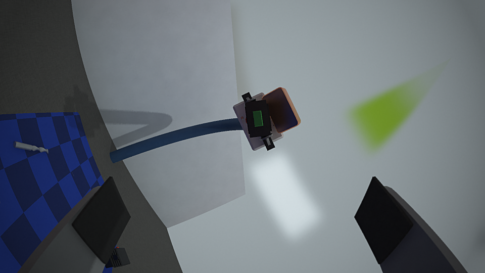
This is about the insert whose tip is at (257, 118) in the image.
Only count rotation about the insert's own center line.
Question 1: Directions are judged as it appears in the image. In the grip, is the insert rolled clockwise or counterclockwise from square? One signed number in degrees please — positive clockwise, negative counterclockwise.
17.5

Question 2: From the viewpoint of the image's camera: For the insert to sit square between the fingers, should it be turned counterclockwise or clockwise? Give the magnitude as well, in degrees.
counterclockwise, 17.5°

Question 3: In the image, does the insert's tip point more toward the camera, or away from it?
toward
